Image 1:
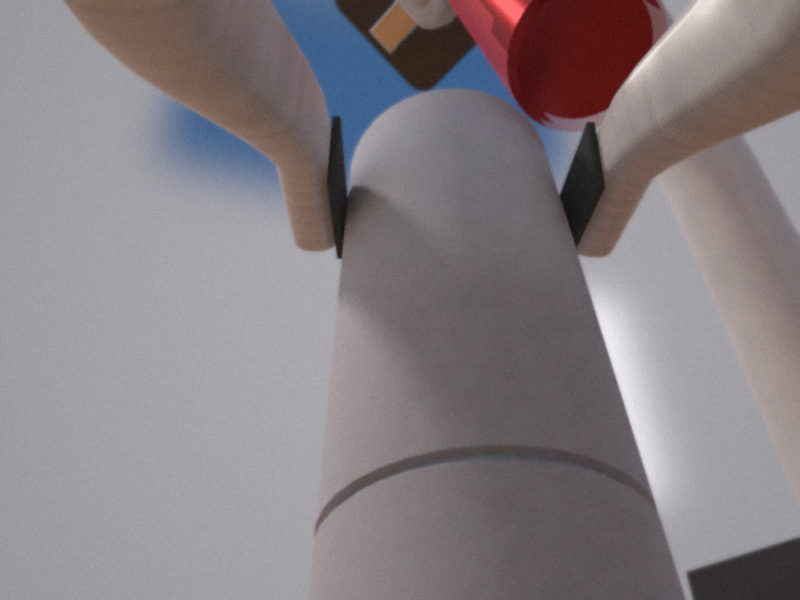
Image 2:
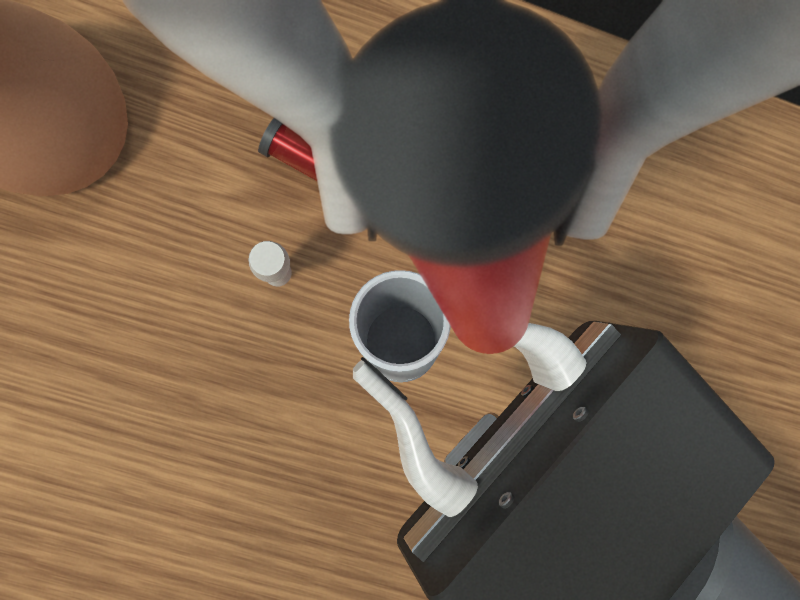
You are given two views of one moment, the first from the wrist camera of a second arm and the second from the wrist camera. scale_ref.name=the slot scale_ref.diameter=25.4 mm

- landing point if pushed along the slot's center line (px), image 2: (488, 316)
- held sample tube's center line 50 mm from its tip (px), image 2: (484, 279)
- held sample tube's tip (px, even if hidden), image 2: (489, 315)
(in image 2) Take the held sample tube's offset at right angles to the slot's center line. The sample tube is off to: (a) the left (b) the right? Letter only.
b
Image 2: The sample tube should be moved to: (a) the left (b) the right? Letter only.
a
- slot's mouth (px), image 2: (400, 320)
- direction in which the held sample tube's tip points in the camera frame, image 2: [0.16, 0.17, 0.97]
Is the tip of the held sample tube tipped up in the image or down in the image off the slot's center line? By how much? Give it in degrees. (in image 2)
down, 1°
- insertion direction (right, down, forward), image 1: [0.00, 0.68, -0.73]
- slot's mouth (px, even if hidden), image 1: (448, 180)
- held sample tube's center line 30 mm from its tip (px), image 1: (532, 5)
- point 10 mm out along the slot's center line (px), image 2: (399, 315)
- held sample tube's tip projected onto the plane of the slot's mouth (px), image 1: (593, 65)
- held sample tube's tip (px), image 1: (589, 56)
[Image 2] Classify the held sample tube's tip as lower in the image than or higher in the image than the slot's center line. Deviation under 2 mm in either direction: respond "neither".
neither
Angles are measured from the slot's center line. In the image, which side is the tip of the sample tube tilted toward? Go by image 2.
Right
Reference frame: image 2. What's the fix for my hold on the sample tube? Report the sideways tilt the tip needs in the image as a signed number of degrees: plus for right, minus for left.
-9°
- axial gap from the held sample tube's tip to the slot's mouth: 2.7 mm
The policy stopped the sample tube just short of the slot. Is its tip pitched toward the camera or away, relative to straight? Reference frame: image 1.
Its tip is pitched toward the camera.
